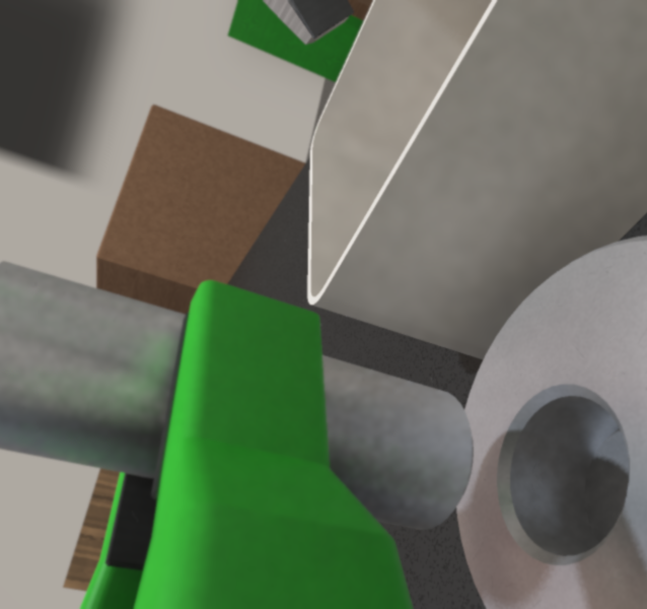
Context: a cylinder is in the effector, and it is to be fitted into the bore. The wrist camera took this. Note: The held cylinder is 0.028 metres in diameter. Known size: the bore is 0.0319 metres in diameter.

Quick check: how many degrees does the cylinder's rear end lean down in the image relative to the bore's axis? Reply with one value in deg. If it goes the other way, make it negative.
1

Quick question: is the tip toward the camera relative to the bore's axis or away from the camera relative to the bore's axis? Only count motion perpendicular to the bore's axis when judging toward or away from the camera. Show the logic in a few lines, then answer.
Tip at [434, 459], bore at [554, 469]
Gap along the axis ≈ 22.4 mm
Pushed straight in, it lands at [524, 482]
Its miss has a component of 27.4 px away from the camera
Scale that way ≈ 3.42 px/mm
Offset = 27.4 / 3.42 = 8.0 mm
Final answer: Away

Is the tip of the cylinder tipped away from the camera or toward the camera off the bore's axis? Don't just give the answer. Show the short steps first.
Tip at [434, 459]
50 mm back along its center line: [201, 402]
If it were straight, that would be at [198, 397]
The difference has a component of 2.9 px toward the camera
At about 0.7 px/mm, that's 2.9 / 0.7 = 4.1 mm
Its rear end leans asin(4.1 / 50) = 5° that way, so its tip points away from the camera
Final answer: Away

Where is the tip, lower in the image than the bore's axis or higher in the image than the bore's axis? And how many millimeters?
Lower, 4.1 mm

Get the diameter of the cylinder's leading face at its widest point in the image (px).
119 px

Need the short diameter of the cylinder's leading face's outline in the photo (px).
71 px

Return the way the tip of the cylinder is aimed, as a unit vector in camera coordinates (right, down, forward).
[0.90, 0.29, 0.33]

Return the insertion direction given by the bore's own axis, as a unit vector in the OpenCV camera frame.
[0.92, 0.29, 0.25]

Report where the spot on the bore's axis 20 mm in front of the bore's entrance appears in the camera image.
[470, 447]

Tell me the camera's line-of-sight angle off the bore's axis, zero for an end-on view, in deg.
49 deg
